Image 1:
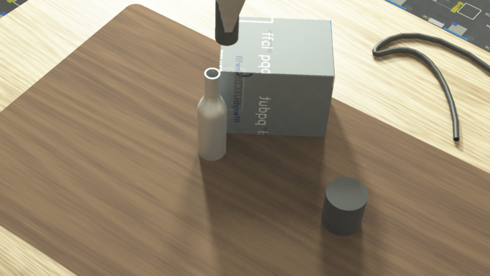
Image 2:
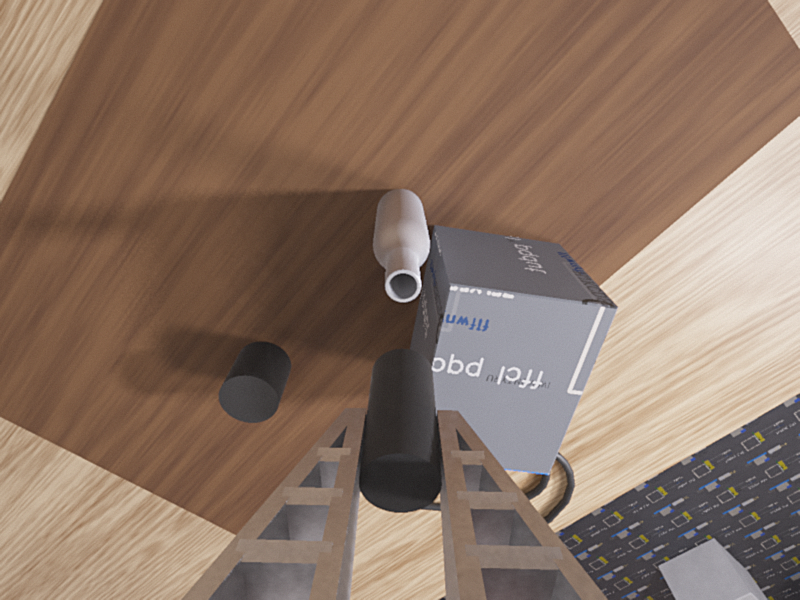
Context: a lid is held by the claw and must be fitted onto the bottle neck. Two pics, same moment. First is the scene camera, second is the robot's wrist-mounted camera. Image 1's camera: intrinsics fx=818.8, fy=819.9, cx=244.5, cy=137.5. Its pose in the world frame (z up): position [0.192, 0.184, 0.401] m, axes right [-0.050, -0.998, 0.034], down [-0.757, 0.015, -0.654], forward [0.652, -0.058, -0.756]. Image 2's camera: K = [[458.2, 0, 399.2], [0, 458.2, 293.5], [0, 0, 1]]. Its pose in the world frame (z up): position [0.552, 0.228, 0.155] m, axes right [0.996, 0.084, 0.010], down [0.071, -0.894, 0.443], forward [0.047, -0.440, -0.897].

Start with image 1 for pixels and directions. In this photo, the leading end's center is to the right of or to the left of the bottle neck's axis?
Right
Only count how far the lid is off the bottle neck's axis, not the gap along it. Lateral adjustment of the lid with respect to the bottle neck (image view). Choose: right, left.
Left
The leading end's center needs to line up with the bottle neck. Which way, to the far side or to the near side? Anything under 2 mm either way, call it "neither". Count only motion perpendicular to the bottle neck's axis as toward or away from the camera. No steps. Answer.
neither
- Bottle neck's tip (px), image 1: (212, 73)
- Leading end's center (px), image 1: (226, 38)
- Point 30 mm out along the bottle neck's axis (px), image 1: (212, 37)
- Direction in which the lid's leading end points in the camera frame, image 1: [-0.04, 0.63, 0.77]
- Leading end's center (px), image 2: (402, 373)
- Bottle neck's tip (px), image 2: (403, 286)
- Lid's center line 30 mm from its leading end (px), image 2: (400, 477)
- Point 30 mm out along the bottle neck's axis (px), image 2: (405, 344)
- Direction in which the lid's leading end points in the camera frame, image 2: [0.02, -0.44, 0.90]
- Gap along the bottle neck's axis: 29.5 mm
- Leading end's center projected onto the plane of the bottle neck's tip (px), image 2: (400, 312)
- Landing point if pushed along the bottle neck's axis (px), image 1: (225, 73)
